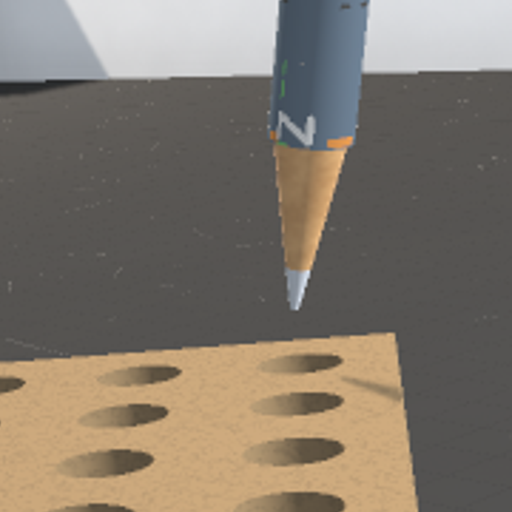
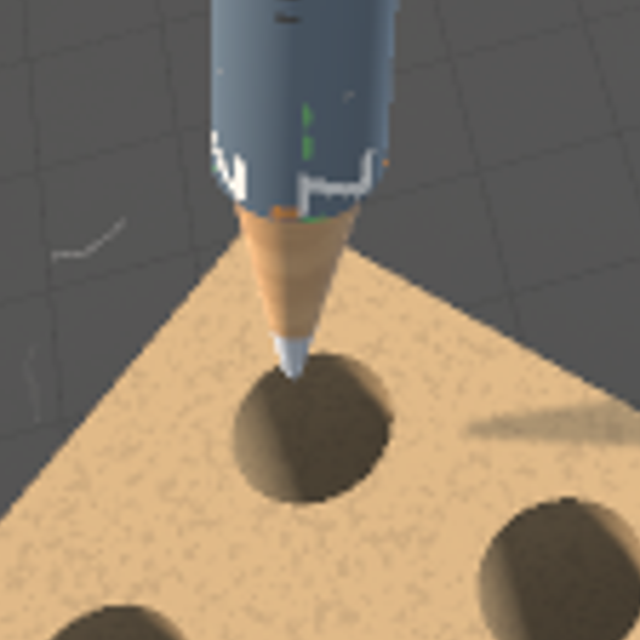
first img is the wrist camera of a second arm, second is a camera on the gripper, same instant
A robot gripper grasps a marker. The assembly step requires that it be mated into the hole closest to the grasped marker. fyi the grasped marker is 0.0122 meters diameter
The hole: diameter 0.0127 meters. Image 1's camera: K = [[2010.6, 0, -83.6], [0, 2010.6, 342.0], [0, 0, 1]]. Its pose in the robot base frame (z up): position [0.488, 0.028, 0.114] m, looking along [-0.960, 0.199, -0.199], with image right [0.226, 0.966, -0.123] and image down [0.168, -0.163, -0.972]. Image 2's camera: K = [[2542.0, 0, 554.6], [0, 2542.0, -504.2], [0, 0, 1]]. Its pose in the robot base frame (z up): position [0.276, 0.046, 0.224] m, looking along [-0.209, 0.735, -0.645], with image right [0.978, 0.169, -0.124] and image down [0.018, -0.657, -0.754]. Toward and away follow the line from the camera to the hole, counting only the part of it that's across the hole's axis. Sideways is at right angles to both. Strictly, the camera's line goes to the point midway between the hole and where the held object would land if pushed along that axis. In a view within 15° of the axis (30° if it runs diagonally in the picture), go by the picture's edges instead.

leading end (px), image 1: (294, 308)
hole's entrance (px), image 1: (299, 363)
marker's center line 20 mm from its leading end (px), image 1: (307, 176)
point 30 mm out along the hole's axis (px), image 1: (282, 161)
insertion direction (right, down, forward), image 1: [0.12, 0.97, 0.20]
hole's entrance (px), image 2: (312, 426)
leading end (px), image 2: (292, 371)
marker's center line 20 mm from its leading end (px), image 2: (297, 201)
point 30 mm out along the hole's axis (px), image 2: (232, 204)
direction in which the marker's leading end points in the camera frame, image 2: [-0.08, 0.80, 0.59]
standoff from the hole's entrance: 8.3 mm
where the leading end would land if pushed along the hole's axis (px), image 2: (313, 429)
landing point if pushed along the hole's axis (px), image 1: (299, 364)
